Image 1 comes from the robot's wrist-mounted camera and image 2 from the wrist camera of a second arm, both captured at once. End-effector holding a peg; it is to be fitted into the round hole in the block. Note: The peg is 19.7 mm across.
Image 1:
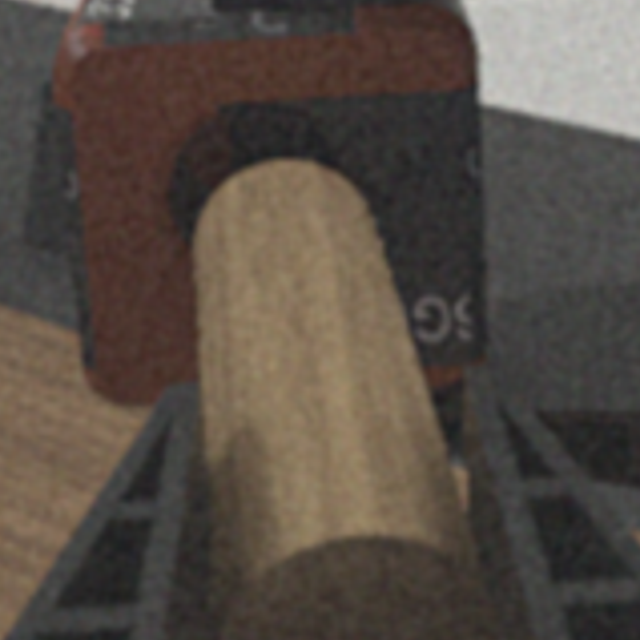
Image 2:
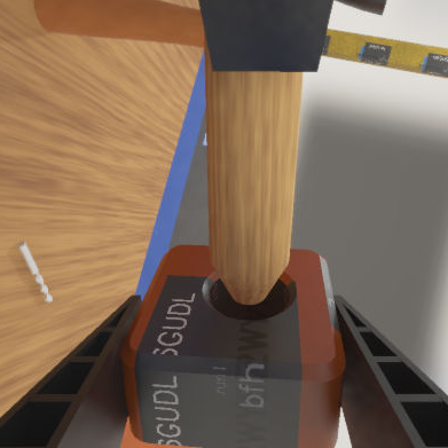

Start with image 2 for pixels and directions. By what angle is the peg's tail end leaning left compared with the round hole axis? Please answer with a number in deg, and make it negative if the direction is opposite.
-1
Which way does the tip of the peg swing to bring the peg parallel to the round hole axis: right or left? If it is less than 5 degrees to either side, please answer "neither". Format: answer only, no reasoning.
neither
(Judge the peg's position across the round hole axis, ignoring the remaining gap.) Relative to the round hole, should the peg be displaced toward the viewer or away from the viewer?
Away from the viewer
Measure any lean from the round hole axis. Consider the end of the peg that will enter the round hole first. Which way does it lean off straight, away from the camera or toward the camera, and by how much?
Away from the camera, 5°
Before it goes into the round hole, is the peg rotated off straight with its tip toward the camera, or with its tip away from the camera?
It's rotated with its tip away from the camera.
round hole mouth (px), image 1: (257, 200)
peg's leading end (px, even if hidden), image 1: (277, 201)
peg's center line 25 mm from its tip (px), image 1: (295, 302)
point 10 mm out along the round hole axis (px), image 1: (256, 239)
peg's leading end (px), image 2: (248, 291)
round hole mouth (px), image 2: (249, 288)
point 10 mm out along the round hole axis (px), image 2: (249, 255)
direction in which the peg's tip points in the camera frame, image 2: [-0.01, 0.90, 0.44]
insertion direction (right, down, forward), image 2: [0.01, 0.93, 0.36]
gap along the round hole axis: 0.5 mm
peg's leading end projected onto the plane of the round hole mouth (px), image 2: (248, 293)
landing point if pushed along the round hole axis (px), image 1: (277, 199)
